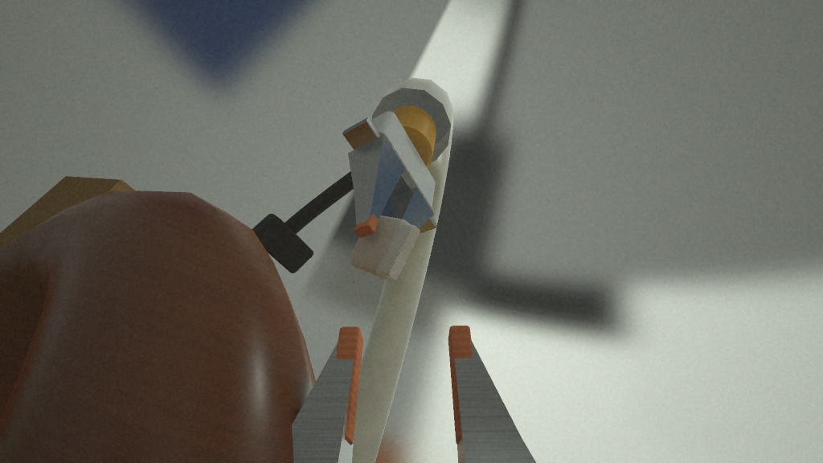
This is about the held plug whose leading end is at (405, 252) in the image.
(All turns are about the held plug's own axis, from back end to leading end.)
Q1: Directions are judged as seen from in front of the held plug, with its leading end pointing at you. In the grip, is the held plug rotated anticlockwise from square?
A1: Yes
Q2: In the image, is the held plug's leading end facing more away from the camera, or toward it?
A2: Toward
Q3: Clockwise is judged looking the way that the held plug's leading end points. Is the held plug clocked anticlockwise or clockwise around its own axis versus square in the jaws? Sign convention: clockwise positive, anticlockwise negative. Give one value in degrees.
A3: 16
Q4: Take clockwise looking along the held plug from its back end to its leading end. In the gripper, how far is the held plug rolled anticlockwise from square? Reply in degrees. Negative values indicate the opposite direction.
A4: -16
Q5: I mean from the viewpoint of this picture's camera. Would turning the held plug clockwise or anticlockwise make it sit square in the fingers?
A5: Clockwise
